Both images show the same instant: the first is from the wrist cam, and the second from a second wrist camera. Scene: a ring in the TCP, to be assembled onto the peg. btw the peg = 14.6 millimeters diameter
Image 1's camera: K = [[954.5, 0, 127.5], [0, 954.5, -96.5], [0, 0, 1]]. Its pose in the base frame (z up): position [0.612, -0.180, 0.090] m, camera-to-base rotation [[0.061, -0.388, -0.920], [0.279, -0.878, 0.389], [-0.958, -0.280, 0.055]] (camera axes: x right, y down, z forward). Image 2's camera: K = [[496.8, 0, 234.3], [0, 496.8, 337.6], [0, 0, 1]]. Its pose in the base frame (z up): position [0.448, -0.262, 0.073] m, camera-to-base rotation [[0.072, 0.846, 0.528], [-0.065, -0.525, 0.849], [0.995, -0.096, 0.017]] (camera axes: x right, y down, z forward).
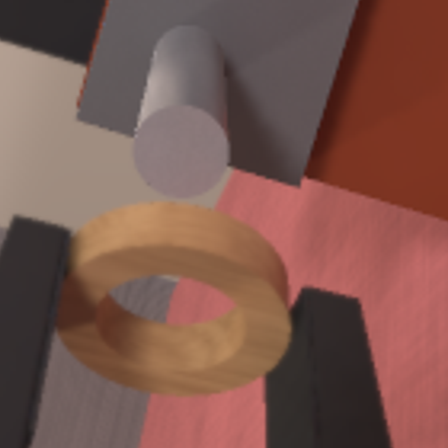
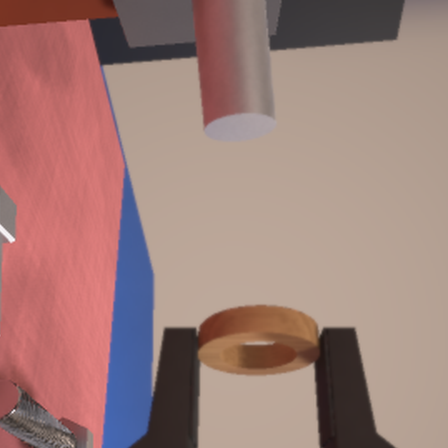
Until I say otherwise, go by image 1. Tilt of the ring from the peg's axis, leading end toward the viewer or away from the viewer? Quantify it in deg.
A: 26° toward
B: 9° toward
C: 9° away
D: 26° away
A
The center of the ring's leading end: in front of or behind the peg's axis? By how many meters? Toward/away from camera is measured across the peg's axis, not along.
In front, 0.0007 m
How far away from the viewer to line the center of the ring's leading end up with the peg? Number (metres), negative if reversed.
0.0007
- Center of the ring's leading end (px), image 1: (173, 279)
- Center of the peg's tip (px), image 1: (180, 151)
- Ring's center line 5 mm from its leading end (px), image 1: (170, 320)
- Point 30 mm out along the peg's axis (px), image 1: (173, 239)
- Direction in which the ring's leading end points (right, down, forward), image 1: [0.10, -0.52, 0.85]
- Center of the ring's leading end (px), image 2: (258, 330)
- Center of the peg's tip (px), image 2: (240, 128)
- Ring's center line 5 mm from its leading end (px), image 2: (258, 353)
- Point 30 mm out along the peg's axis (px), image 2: (254, 276)
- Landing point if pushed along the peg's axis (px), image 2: (239, 130)
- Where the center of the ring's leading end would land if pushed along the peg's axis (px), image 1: (183, 147)
